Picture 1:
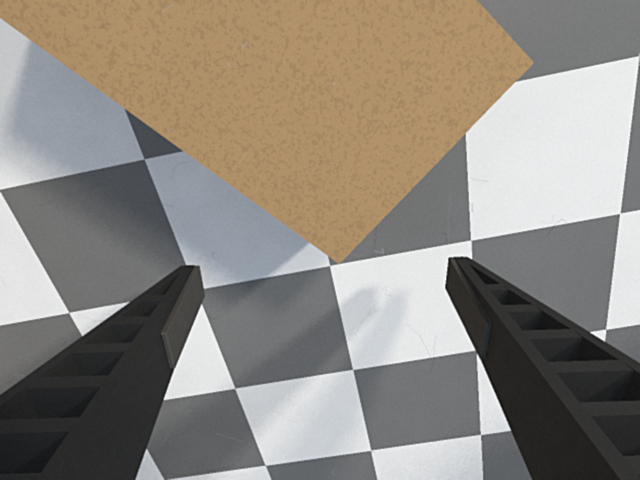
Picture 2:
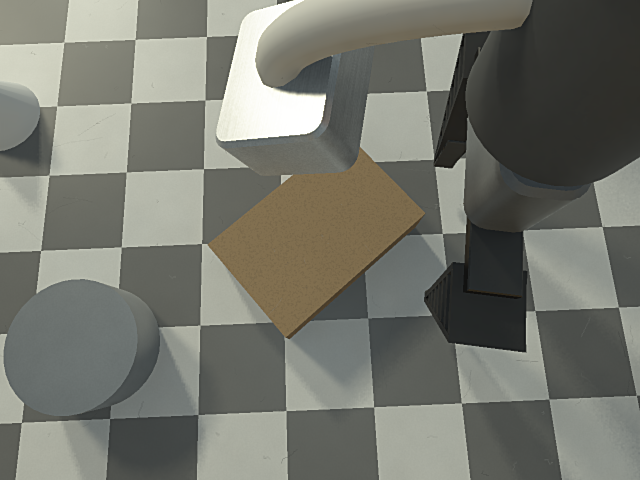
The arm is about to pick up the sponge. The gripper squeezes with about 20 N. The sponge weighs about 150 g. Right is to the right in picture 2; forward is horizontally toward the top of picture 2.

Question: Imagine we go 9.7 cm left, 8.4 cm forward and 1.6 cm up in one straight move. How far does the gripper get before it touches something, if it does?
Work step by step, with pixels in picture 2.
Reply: Path of the gripper's tip: (438, 227) to (268, 81)
Height above the table: 1.8 cm to 3.4 cm
After 3.1 cm, a finger hits the sponge at (382, 251).
Answer: About 3.1 cm
